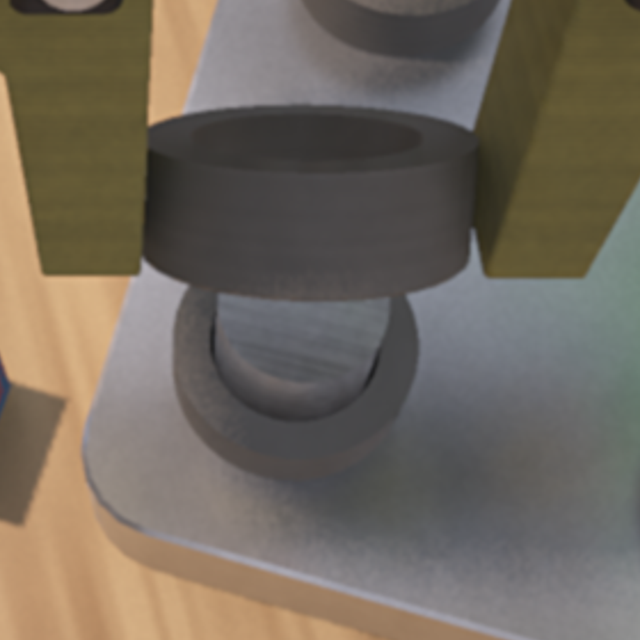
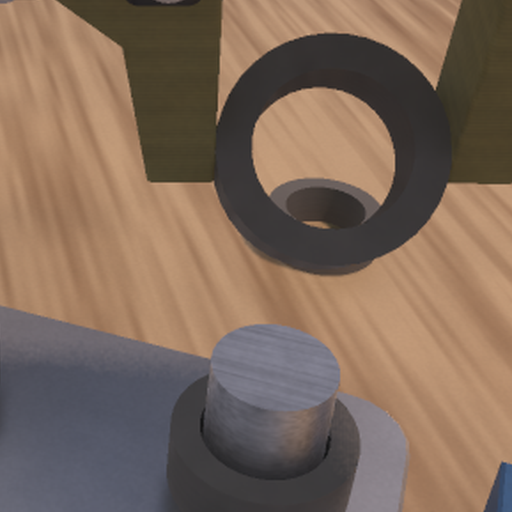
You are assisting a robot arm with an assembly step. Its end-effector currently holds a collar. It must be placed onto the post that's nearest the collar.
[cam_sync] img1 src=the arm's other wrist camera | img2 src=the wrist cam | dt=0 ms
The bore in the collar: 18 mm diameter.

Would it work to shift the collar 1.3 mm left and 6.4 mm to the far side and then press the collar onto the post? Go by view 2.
No. That move goes the wrong way. Swing the collar's upper end 7 degrees left and 51 degrees to the far side, pivoting on its leading end. Move the collar 1.3 mm left and 6.4 mm to the near side. Then push it straight on.
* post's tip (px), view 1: [303, 302]
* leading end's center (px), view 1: [301, 252]
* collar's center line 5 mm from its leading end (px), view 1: [303, 192]
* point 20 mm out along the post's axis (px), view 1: [321, 220]
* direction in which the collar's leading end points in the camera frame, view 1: [0.03, 0.94, 0.34]
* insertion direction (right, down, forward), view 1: [0.10, 0.33, 0.94]
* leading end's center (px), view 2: [319, 161]
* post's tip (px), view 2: [275, 365]
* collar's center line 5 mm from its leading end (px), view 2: [326, 154]
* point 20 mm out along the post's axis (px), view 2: [295, 239]
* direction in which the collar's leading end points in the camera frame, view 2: [0.03, 0.09, 1.00]
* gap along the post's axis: 27.5 mm
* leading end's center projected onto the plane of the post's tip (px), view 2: [290, 336]
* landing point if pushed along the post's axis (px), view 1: [280, 360]
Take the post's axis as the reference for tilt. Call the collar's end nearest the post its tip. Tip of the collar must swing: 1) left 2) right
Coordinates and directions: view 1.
1
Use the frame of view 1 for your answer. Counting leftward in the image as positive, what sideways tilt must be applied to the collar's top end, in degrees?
-9°
